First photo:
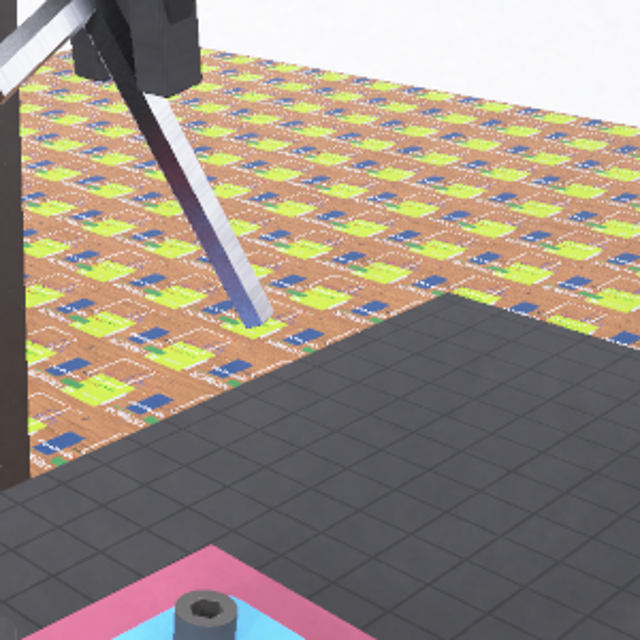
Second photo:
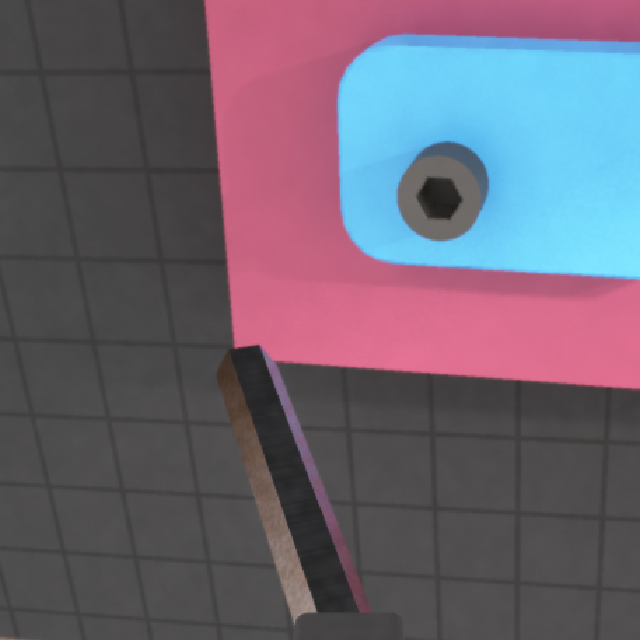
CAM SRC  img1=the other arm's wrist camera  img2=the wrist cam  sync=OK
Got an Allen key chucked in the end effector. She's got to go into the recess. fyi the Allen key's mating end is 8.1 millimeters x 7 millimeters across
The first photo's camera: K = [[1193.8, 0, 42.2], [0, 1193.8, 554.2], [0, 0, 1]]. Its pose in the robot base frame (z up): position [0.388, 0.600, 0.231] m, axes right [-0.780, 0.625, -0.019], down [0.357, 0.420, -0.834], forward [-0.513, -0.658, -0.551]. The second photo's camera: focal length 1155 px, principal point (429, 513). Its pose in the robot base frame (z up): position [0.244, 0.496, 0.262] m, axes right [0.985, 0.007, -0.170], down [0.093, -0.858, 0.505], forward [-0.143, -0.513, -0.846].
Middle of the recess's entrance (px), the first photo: (206, 607)
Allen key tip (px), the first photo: (258, 318)
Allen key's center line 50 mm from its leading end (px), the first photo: (158, 126)
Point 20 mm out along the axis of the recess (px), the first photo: (211, 539)
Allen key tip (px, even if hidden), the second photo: (245, 366)
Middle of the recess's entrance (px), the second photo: (438, 199)
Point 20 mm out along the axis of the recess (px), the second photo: (419, 232)
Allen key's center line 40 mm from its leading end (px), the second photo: (318, 574)
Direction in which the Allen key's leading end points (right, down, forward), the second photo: [-0.31, -0.65, 0.70]
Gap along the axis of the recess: 71 mm
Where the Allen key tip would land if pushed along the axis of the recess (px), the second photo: (362, 213)
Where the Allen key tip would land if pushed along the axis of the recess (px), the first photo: (236, 580)

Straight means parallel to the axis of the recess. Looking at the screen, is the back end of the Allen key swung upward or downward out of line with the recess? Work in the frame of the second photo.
downward

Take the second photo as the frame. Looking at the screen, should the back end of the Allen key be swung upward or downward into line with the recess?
upward

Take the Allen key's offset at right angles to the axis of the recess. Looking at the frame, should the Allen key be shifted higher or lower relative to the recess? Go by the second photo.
Higher

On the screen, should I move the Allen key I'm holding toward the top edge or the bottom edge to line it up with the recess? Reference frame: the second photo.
top

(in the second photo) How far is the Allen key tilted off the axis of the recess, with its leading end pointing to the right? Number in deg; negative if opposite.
-27

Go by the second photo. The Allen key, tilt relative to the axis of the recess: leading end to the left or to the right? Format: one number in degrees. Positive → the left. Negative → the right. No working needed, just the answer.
27

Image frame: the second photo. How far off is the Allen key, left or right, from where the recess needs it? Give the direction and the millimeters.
14 mm left

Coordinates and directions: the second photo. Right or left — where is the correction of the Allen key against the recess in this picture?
Right

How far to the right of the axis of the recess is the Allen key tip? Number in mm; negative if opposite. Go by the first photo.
7
